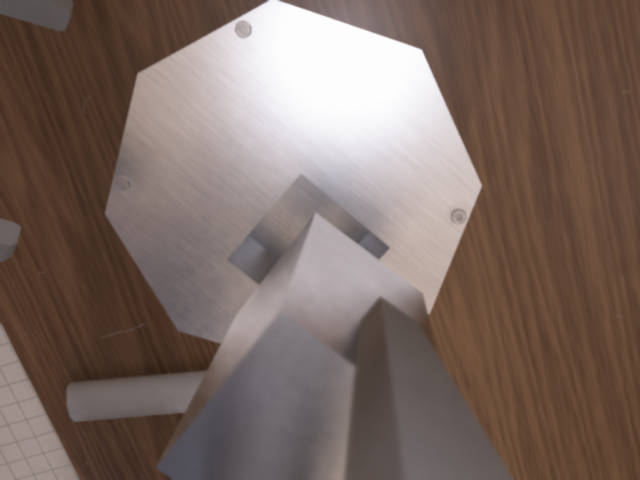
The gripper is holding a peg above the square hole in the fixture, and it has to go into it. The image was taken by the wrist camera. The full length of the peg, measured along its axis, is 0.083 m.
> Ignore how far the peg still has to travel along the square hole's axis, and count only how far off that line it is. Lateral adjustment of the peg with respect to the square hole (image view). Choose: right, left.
Left

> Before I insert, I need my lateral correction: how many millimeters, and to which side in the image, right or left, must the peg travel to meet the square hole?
7.5 mm, left

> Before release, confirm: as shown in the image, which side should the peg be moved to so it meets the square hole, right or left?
Left

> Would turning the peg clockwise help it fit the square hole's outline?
Yes.

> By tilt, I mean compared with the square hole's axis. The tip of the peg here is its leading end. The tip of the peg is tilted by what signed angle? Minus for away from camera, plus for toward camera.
-3°

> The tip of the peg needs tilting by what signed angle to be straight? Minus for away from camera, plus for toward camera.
+3°

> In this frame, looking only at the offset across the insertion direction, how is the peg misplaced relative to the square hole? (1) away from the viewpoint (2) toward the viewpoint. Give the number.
1

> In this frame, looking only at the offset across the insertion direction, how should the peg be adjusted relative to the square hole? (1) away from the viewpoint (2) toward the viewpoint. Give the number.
2

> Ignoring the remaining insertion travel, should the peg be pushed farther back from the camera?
No.

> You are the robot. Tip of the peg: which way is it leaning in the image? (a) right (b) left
a
